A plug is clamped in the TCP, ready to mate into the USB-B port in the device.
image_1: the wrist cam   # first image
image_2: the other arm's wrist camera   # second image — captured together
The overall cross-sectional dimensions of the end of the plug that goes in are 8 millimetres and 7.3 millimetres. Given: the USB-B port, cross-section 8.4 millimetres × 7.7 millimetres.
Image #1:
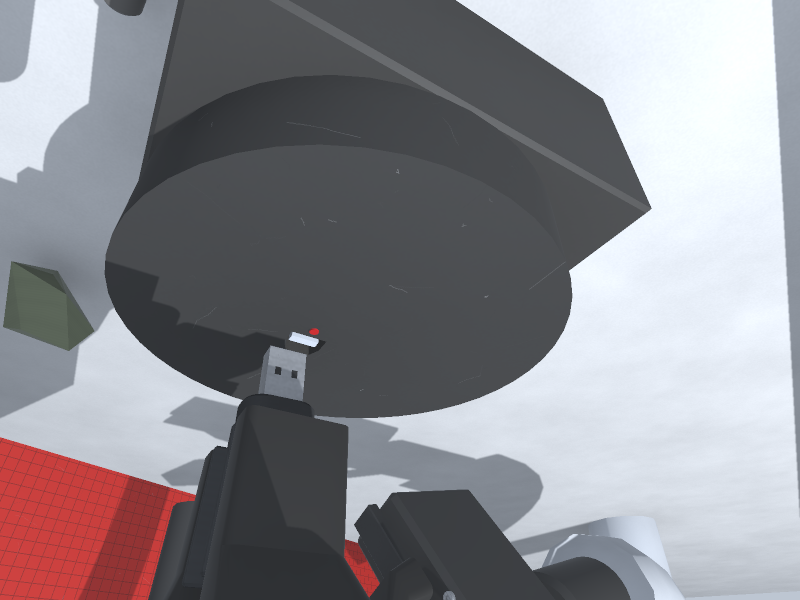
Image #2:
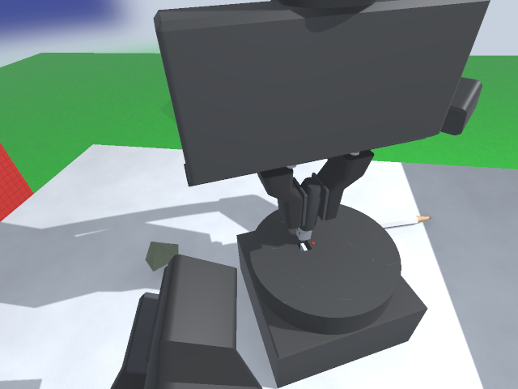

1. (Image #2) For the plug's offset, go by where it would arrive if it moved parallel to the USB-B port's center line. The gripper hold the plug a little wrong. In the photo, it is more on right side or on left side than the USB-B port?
Left side

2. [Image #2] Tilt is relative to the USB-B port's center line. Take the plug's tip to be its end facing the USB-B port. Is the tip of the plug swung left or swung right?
It's swung left.

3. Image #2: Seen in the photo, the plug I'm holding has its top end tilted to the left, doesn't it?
No

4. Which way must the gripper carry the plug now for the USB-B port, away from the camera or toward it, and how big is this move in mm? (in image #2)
Toward the camera, 4.1 mm.

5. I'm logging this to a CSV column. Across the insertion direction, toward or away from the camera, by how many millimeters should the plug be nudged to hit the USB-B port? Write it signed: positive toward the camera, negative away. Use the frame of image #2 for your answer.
4.1
